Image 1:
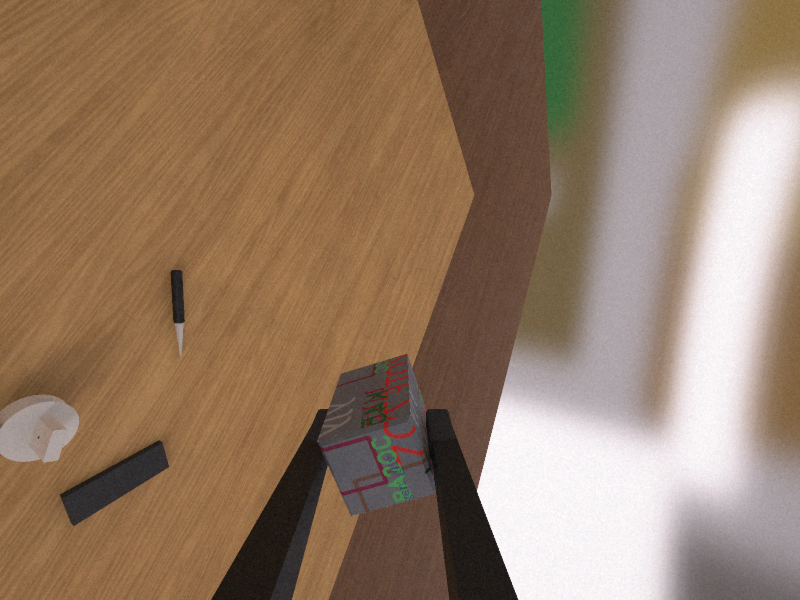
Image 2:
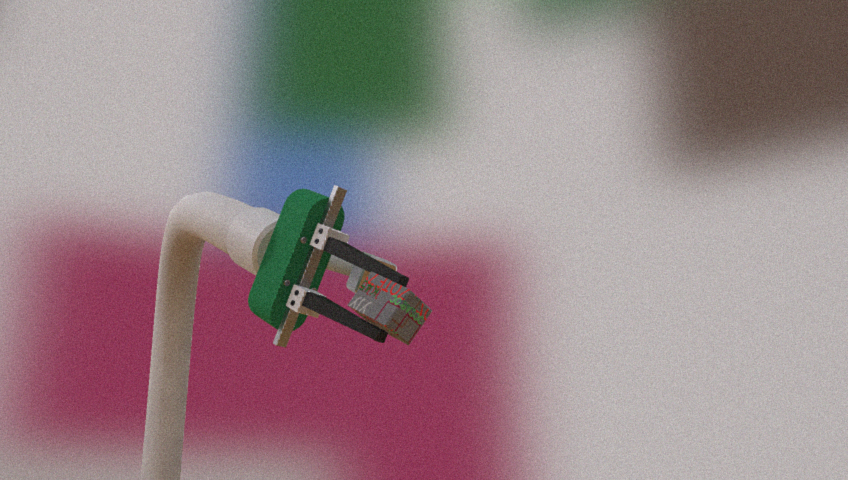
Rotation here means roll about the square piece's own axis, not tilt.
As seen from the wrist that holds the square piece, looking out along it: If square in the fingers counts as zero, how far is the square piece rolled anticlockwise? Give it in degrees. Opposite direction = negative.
18

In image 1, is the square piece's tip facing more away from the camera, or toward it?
away

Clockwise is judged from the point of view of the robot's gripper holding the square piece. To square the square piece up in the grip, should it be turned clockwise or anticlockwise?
clockwise

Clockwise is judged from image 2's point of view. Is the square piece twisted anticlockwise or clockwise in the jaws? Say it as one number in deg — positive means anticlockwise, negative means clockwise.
-18

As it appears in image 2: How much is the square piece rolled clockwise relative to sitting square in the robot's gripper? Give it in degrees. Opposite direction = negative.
18
